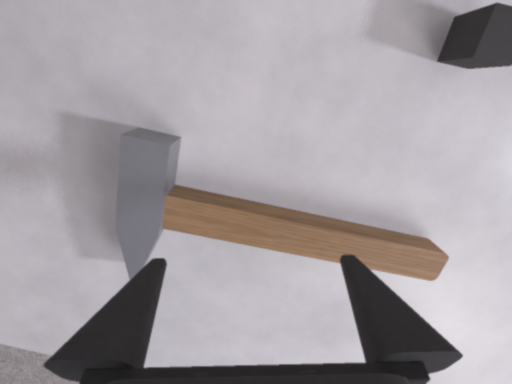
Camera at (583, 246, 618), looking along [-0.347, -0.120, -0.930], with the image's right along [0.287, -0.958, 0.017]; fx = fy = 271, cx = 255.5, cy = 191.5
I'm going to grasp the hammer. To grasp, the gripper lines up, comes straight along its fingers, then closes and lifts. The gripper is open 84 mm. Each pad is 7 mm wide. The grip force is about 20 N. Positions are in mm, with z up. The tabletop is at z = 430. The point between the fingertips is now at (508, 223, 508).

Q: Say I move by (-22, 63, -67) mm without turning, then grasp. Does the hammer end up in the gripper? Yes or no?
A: No

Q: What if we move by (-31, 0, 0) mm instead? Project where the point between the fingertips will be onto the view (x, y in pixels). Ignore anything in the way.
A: (236, 307)

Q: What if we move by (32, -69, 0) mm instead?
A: (413, 239)

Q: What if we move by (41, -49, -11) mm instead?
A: (373, 201)

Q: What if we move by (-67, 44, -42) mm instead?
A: (165, 286)

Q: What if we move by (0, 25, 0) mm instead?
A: (201, 247)

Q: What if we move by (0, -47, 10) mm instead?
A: (349, 295)

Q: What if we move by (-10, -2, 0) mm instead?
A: (251, 277)

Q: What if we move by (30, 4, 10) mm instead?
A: (265, 213)
